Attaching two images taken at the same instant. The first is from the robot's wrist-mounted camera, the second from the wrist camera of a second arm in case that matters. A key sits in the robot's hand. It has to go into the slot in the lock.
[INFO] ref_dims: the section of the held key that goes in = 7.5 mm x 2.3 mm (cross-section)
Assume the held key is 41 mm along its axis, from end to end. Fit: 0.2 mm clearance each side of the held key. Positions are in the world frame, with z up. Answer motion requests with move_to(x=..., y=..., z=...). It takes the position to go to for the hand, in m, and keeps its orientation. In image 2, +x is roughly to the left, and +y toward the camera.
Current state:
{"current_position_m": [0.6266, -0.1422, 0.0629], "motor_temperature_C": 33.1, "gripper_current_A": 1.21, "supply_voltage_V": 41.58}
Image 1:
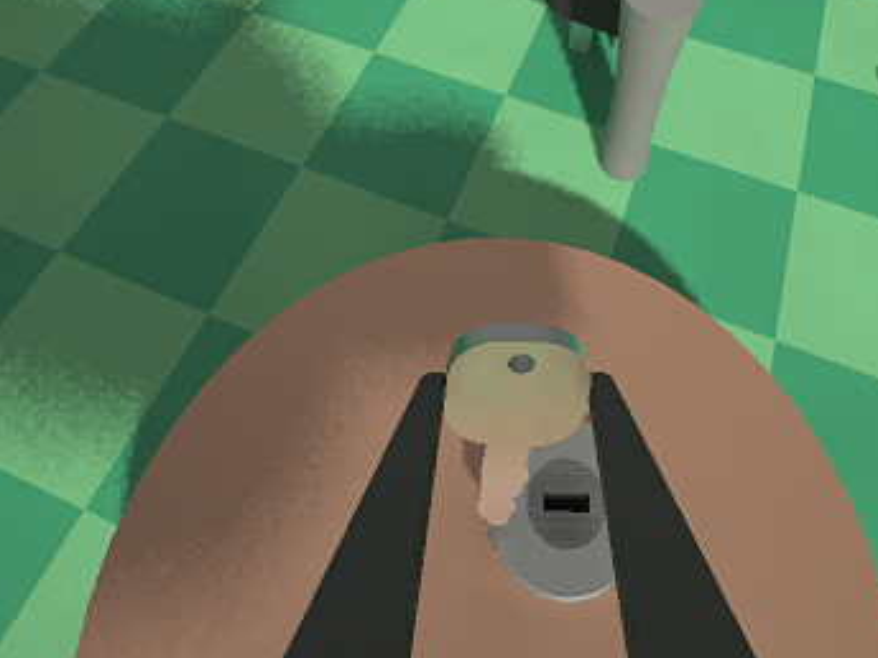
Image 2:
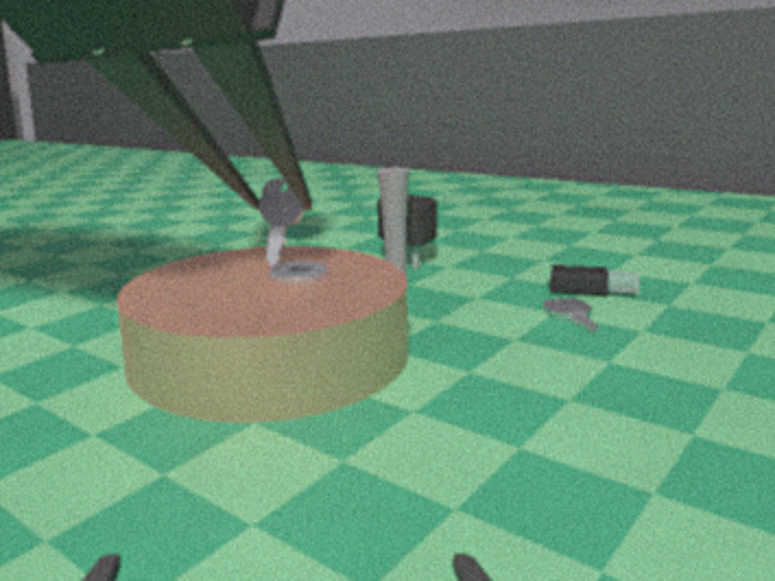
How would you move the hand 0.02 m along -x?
move_to(x=0.6066, y=-0.1422, z=0.0629)
